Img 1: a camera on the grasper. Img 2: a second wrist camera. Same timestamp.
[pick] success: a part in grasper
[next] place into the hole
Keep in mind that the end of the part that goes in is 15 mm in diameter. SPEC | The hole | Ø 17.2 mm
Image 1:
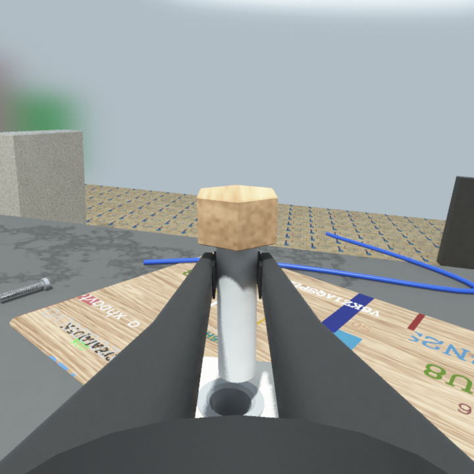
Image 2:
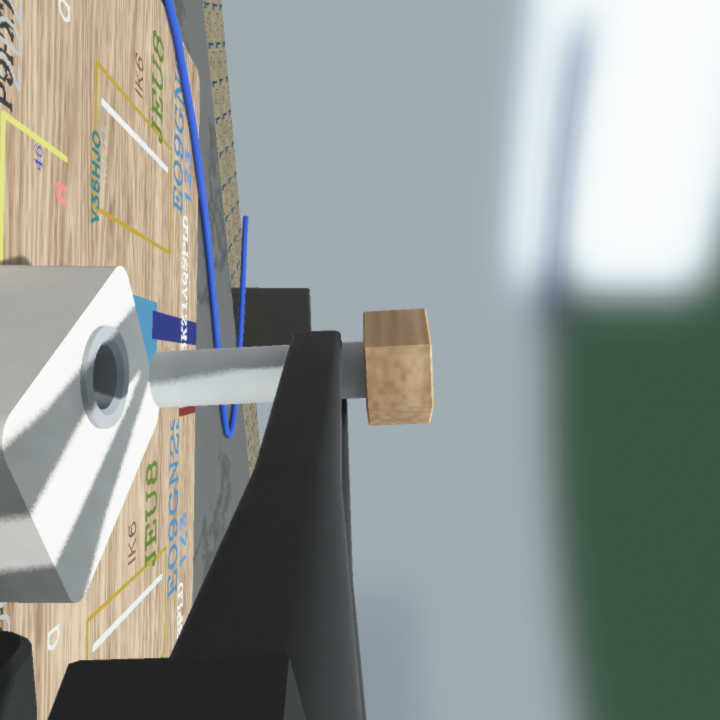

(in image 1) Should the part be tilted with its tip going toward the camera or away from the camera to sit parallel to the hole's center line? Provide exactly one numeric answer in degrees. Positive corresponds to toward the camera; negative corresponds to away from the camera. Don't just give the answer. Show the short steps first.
If it were straight, the part would be seen about 54° from end-on
It's seen about 54° from end-on
Its tail end leans 54 - 54 = 0°
Final answer: 0

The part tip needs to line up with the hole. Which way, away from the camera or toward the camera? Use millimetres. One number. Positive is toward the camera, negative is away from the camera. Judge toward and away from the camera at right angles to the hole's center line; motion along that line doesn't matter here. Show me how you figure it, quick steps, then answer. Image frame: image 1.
Image 1: tip at (236, 370), hole at (230, 398)
Image 2: tip at (159, 379), hole at (109, 377)
Let g be the gap along the axis, d the offset away from image 1's camera, and s the offset to the right in image 1
s ≈ 1.5 mm
In image 1 it looks 10.6 mm out along the axis: 0.77 g + 0.63 d = 10.6
In image 2 it looks 0.4 mm across the axis (down is positive): -0.6 d + 0.8 s = 0.4
Solving: g = 12.7 mm, d = 1.3 mm
Final answer: 1.3

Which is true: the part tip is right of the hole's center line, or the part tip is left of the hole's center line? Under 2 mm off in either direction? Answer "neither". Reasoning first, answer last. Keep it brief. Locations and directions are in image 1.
Tip at (236, 370), hole at (230, 398)
Gap along the axis ≈ 12.7 mm
Pushed straight in, it lands at (234, 397)
Its miss has a component of 3.8 px right
Scale that way ≈ 2.46 px/mm
Offset = 3.8 / 2.46 = 1.5 mm
Final answer: neither

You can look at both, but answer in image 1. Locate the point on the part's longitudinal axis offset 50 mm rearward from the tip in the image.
(236, 251)

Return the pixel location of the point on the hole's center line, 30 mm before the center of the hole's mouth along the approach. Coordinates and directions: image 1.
(235, 333)

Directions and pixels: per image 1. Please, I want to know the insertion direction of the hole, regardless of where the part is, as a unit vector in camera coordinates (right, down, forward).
[-0.07, 0.95, 0.30]

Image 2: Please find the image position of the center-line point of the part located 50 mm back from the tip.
(345, 370)

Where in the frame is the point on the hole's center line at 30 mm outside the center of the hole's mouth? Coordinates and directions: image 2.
(223, 378)

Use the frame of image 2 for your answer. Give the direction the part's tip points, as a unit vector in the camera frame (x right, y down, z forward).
[-1.00, 0.05, 0.04]

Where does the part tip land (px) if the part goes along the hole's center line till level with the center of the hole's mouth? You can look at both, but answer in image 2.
(112, 378)
